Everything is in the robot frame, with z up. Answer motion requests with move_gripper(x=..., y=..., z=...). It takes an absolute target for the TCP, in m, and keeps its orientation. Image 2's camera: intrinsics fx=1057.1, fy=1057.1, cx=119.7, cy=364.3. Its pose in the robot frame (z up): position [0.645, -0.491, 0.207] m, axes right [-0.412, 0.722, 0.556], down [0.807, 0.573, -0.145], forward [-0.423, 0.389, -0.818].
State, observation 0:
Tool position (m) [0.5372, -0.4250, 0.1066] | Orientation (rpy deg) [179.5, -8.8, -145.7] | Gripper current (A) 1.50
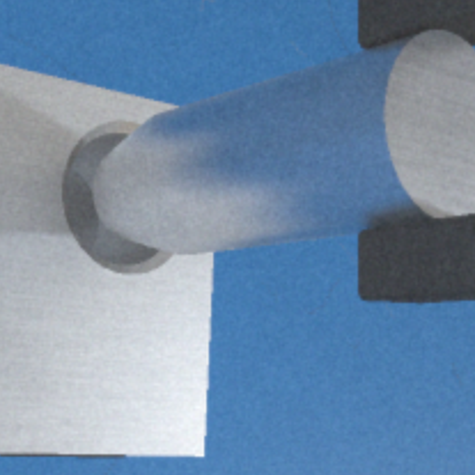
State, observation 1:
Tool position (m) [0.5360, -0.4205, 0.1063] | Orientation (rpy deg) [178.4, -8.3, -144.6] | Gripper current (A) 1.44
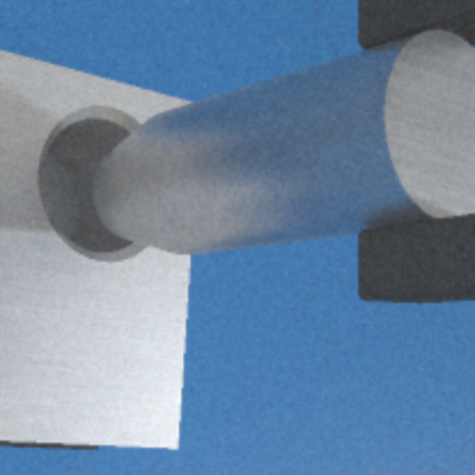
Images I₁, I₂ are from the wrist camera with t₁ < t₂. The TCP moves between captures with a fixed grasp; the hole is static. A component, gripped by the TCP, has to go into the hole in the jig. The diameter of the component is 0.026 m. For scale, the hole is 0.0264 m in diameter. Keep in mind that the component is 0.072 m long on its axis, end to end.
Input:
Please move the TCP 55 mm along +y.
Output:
move_gripper(x=0.5360, y=-0.3655, z=0.1063)
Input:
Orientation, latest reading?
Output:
[178.4, -8.3, -144.6]
